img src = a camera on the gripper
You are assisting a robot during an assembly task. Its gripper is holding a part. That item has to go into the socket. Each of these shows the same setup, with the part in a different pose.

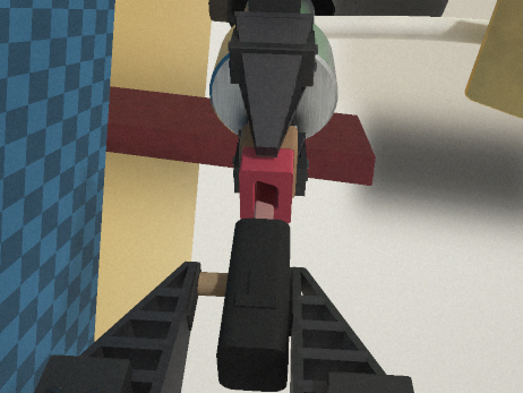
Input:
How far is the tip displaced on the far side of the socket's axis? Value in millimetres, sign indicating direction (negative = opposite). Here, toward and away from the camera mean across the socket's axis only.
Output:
0.0

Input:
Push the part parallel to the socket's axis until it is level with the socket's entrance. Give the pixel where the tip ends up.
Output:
(265, 198)

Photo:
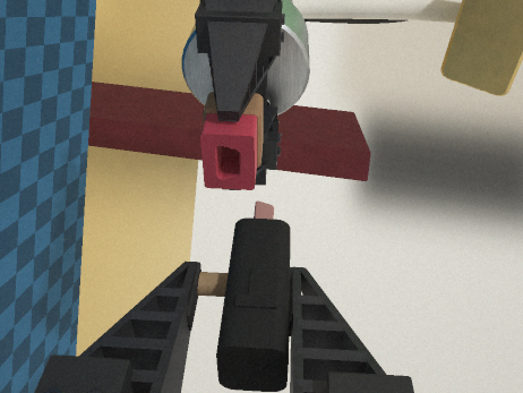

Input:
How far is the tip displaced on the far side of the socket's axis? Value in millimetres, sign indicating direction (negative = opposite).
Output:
8.6

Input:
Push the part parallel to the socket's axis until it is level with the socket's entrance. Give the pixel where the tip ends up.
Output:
(266, 185)
